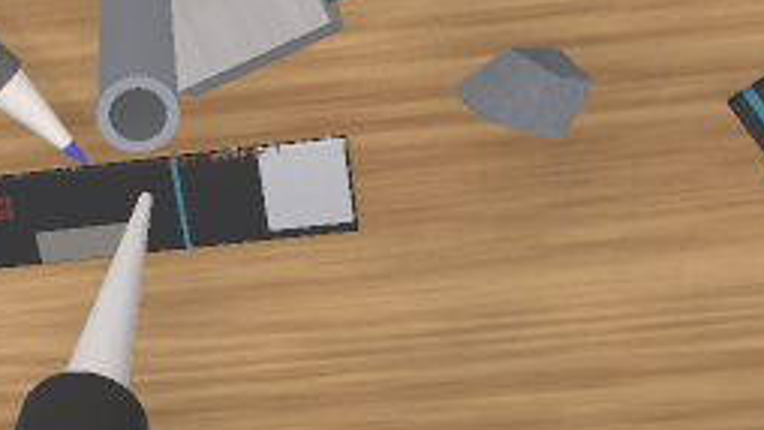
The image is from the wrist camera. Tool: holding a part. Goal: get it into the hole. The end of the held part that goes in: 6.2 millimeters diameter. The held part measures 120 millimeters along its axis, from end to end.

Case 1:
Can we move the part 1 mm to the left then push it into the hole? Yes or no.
No. Tilt the part's tail end 7.6° to the right, pivoting on its tip. Then make that move, and guide it straight in.
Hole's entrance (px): (138, 114)
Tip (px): (145, 198)
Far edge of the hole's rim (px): (138, 141)
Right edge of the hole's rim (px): (167, 114)
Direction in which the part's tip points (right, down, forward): [0.15, -0.47, 0.87]
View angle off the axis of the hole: 24.0°
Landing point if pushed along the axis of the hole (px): (143, 118)
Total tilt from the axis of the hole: 7.6°
